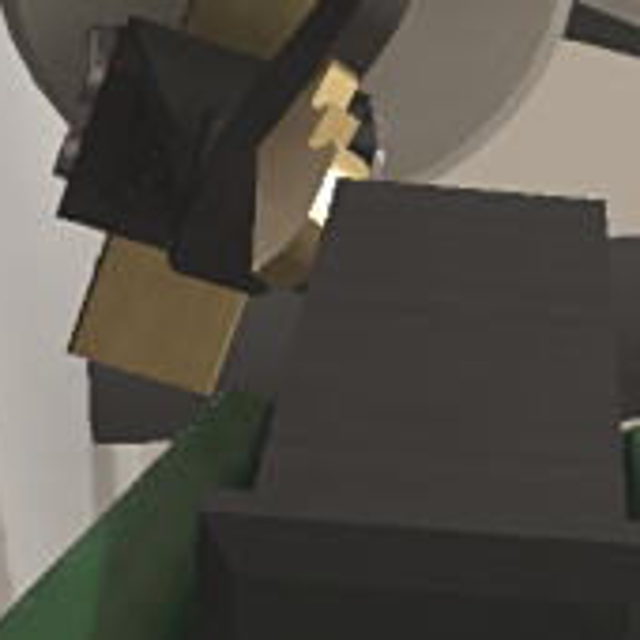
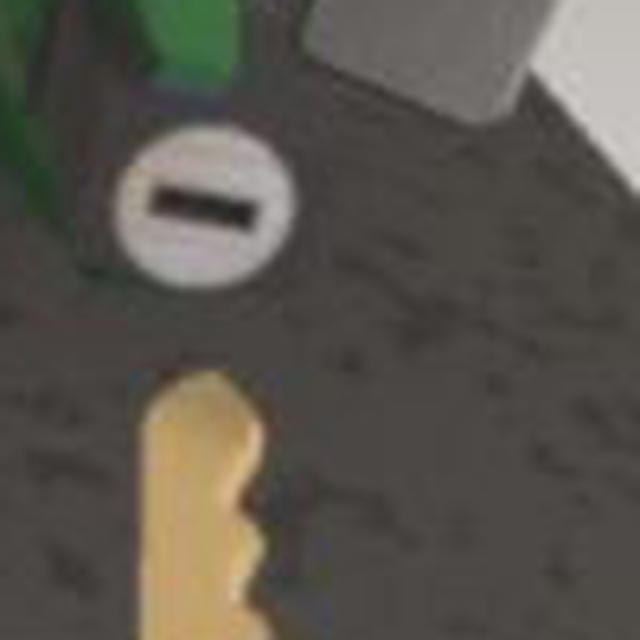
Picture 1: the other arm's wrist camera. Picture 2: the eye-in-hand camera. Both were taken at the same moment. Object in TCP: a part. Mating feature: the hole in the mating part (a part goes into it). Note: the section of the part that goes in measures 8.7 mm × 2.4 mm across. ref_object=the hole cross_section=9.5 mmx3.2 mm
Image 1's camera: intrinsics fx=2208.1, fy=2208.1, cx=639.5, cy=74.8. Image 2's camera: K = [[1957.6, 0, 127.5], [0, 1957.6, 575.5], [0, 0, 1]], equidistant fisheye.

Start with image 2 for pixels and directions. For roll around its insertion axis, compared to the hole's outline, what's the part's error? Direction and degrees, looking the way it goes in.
Counterclockwise 34°

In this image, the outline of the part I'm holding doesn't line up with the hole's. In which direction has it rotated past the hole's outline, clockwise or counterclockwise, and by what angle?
Counterclockwise, 34°.

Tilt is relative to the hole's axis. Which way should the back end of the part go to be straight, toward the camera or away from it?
Toward the camera, by 2°.

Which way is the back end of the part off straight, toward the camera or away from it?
Away from the camera, by 2°.

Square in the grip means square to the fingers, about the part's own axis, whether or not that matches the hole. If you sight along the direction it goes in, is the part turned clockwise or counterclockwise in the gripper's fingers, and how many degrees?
Counterclockwise, 18 degrees

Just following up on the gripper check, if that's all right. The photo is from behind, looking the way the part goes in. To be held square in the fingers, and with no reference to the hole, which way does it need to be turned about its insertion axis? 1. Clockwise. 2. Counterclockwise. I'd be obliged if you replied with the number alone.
1

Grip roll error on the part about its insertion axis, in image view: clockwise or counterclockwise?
counterclockwise

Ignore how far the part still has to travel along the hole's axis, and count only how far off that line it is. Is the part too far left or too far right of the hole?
left

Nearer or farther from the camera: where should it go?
nearer

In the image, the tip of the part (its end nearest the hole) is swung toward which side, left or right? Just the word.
right
